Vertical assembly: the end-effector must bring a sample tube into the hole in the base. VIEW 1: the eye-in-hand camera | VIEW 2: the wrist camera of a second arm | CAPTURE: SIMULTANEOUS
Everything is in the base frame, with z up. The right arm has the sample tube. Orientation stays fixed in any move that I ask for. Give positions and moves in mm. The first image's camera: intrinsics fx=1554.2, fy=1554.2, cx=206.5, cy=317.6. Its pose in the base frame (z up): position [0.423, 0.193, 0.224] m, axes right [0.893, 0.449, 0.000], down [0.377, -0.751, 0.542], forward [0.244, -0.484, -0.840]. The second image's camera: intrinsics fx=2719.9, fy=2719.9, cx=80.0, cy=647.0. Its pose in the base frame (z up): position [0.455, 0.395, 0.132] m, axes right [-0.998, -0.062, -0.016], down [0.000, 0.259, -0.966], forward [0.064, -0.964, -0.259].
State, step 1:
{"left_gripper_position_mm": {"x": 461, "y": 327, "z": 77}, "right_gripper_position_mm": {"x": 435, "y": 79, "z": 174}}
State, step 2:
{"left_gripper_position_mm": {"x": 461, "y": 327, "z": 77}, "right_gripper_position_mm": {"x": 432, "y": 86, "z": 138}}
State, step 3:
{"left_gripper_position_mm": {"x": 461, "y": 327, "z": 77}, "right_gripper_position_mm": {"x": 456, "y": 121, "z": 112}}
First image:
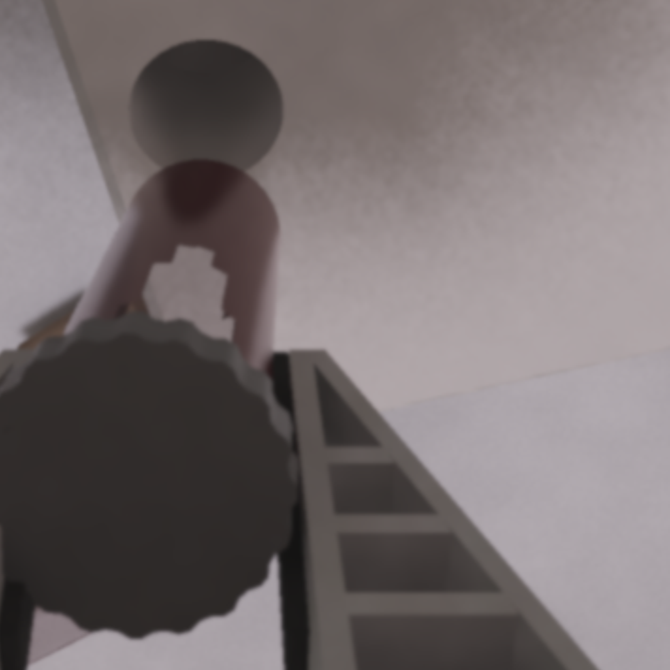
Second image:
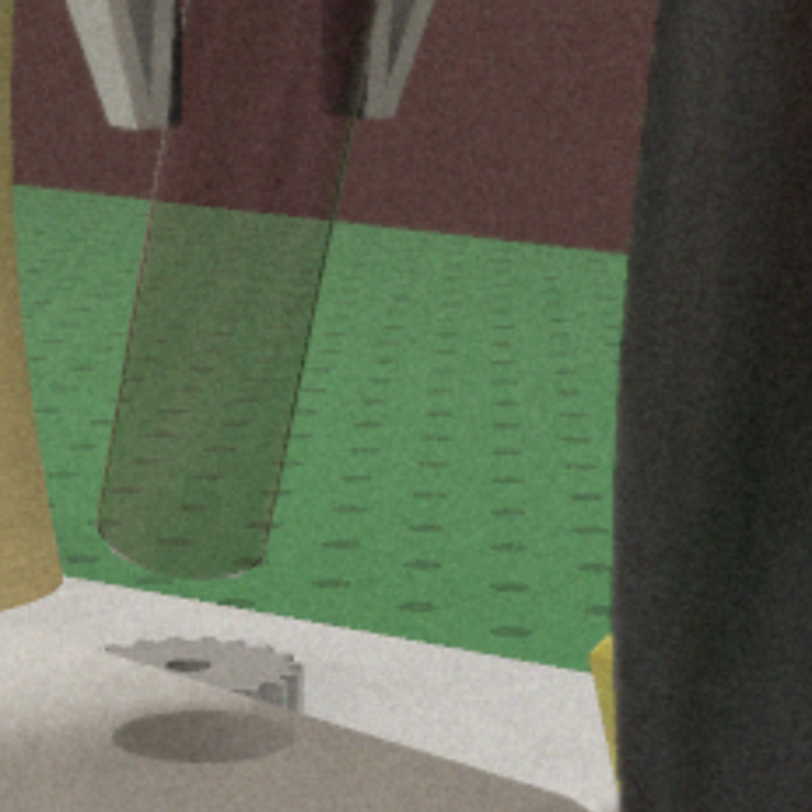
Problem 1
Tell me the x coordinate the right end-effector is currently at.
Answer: 456

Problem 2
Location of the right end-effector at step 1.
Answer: {"x": 435, "y": 79, "z": 174}

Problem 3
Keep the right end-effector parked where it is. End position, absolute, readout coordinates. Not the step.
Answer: {"x": 456, "y": 121, "z": 112}

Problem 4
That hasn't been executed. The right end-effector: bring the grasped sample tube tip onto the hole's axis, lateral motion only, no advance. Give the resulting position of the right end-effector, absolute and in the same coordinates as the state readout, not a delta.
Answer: {"x": 453, "y": 127, "z": 112}
